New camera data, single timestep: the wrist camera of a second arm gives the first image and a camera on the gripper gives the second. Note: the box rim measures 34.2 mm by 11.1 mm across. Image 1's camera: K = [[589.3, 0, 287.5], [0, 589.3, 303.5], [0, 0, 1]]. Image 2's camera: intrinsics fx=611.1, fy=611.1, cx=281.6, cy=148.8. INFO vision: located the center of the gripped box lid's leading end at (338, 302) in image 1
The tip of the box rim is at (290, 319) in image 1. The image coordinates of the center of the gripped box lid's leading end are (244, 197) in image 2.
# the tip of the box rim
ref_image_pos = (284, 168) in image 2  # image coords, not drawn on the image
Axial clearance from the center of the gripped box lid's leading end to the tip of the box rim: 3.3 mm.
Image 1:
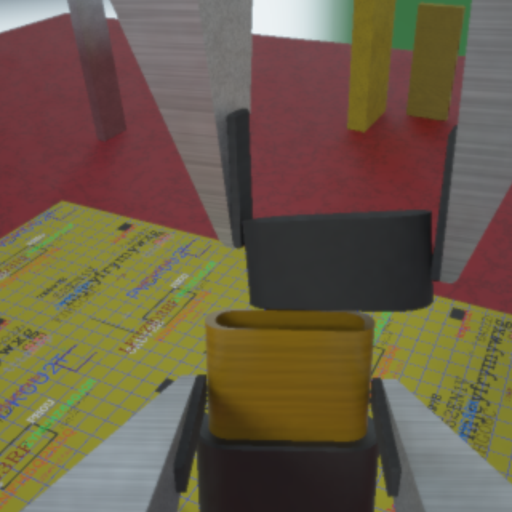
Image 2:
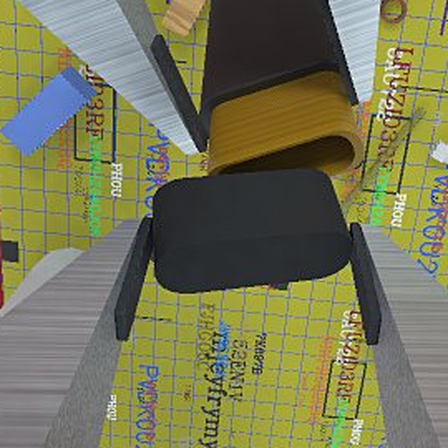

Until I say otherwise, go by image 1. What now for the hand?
Swing the gripped box lid's rear end 6° to the right and 8° nearer to the camera, pivoting on its leading end. Turn it 22° anticlockwise, as seen from its rear end. Move the gripped box lid 9.6 mm to the left and 2.1 mm nearer to the camera. Then push it straight on.

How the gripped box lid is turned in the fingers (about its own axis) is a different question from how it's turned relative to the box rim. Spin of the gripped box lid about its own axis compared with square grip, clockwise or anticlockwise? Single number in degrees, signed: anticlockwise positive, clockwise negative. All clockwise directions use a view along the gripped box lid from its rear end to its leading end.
-1

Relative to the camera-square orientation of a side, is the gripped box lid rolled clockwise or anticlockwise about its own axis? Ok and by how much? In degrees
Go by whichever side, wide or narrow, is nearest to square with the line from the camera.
Clockwise, 18°

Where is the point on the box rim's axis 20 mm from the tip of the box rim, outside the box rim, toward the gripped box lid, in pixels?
(291, 222)

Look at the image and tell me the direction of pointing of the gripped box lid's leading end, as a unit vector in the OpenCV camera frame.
[0.07, 0.97, 0.22]

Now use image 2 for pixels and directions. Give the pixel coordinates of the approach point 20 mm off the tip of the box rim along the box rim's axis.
(290, 235)

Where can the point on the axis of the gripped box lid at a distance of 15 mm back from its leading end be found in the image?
(255, 253)

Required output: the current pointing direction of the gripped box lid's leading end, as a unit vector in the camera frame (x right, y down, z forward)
[-0.18, -0.66, 0.73]

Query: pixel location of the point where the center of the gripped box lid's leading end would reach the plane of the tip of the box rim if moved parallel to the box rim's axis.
(244, 187)

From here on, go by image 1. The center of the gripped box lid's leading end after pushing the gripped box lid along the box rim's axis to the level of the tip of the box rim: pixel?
(337, 317)
